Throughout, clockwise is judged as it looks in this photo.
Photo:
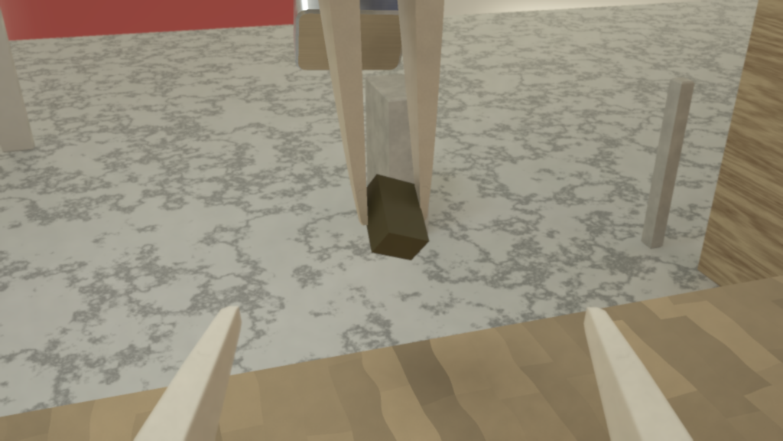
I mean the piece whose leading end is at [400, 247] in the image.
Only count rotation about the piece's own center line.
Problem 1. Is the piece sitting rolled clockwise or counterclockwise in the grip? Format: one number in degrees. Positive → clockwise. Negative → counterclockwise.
24
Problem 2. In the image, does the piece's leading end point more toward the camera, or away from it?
toward
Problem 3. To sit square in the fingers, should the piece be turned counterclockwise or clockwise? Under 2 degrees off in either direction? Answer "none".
counterclockwise
